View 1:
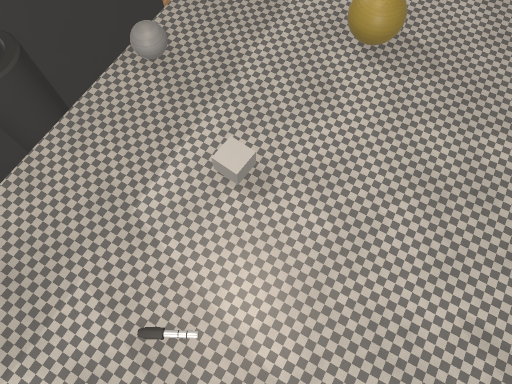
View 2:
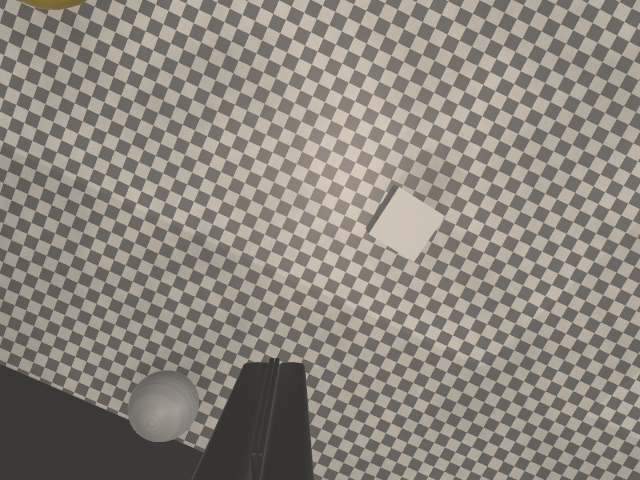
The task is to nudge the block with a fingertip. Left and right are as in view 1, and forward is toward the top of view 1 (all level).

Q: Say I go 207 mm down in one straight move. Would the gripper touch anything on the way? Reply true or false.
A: false
